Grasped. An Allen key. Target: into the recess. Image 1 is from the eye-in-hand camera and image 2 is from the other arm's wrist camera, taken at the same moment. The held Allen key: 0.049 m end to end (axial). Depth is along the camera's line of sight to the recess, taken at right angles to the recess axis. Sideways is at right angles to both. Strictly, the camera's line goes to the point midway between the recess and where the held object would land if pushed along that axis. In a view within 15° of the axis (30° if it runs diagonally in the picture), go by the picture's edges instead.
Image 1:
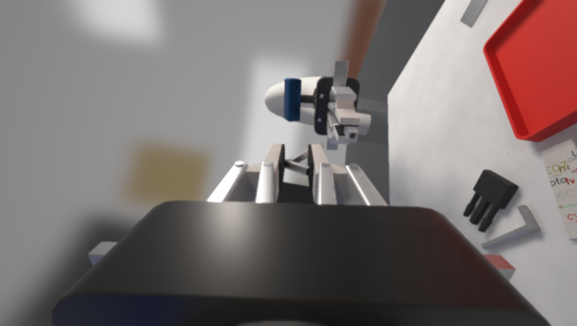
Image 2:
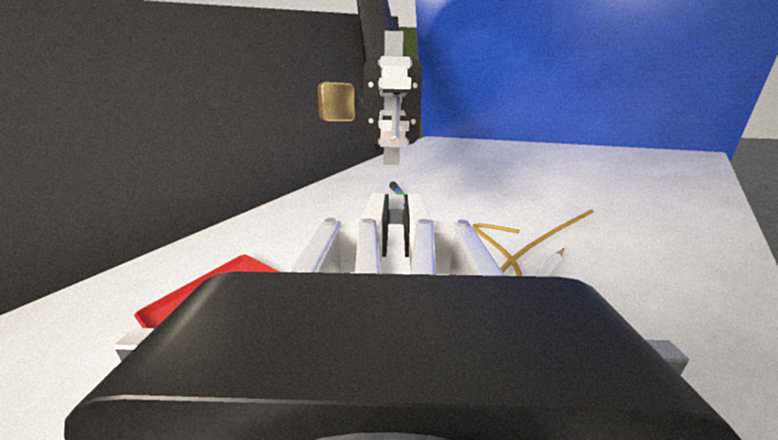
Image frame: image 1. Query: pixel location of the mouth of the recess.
(352, 136)
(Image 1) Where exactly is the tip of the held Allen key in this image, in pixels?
(321, 144)
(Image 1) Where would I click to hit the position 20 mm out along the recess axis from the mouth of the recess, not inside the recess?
(357, 143)
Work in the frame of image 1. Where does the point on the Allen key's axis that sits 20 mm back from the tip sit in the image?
(308, 152)
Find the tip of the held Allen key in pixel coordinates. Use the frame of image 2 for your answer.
(395, 140)
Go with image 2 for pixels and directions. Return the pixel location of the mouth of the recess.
(396, 201)
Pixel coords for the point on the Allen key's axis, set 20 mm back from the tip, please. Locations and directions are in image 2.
(395, 120)
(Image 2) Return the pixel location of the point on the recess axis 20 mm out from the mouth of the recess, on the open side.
(396, 191)
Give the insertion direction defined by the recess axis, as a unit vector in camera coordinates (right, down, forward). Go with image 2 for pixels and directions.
[-0.03, 0.41, -0.91]
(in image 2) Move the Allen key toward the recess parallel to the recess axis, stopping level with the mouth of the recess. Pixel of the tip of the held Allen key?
(394, 148)
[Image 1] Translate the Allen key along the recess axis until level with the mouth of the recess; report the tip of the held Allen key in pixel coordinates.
(319, 133)
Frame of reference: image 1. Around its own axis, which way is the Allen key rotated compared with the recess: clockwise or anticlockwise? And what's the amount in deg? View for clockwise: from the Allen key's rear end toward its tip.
1 degree anticlockwise
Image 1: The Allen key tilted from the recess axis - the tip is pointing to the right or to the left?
right
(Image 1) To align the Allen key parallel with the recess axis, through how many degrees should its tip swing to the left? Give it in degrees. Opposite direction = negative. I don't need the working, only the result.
29
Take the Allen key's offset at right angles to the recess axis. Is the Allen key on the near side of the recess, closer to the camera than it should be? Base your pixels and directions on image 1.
Yes
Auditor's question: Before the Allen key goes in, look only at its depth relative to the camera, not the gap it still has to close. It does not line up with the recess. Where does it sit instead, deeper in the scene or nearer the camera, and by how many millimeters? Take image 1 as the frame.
Nearer the camera, 14.8 mm
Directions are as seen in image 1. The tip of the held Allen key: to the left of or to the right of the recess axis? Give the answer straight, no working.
left
